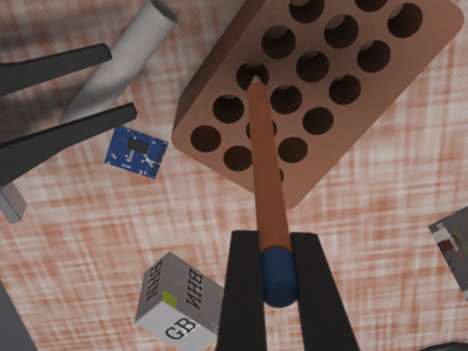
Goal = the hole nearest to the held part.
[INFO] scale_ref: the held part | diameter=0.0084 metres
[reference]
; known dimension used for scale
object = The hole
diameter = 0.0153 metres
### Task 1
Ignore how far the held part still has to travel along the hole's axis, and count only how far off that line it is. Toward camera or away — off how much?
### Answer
2.4 mm toward the camera.
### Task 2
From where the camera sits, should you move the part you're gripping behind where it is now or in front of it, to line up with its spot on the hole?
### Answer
Behind
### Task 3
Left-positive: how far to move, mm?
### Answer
1.4 mm
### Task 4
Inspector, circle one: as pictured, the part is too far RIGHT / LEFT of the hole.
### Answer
Right
